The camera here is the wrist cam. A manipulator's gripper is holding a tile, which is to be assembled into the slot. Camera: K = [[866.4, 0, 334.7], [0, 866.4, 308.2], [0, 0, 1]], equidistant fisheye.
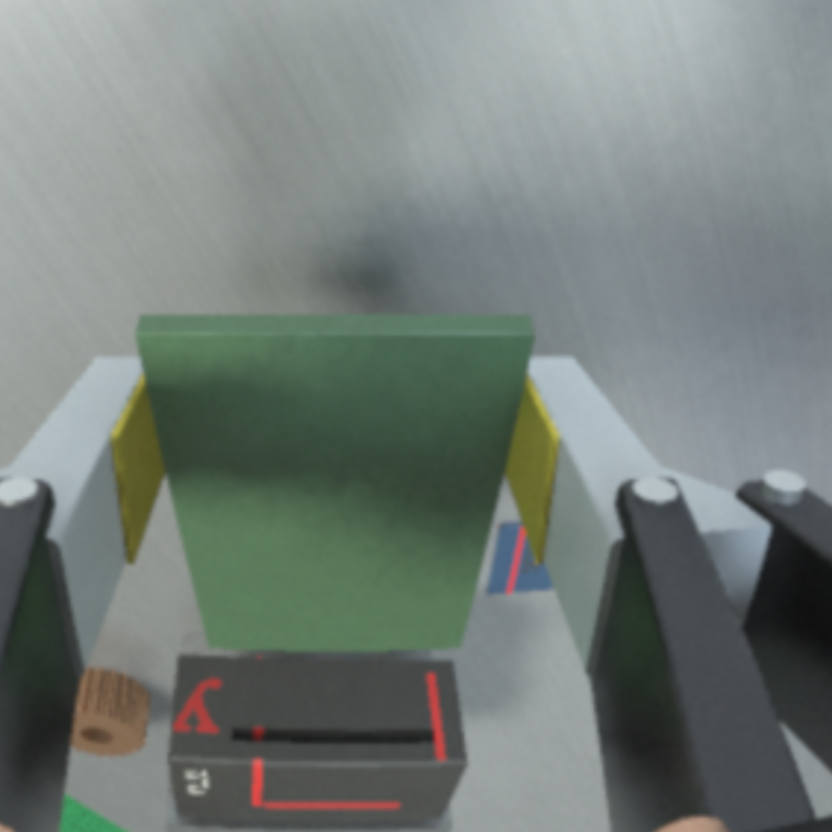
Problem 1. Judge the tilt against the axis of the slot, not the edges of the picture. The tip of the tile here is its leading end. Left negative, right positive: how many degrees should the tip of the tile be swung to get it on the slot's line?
-4°
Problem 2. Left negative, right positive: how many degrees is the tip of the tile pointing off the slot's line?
4°
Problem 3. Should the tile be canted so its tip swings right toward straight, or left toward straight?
Left
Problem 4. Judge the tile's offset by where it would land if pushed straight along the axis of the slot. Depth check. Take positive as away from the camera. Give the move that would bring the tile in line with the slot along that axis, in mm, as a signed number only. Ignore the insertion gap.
+5
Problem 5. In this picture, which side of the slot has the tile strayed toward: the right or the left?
It has strayed toward the left.
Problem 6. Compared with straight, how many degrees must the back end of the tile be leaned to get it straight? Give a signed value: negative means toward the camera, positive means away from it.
+8°
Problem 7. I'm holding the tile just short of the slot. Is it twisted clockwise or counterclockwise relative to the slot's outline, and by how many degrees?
Clockwise, 2 degrees.
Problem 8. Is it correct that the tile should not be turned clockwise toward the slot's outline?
Yes
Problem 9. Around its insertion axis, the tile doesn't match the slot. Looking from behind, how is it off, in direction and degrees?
Clockwise by 2°
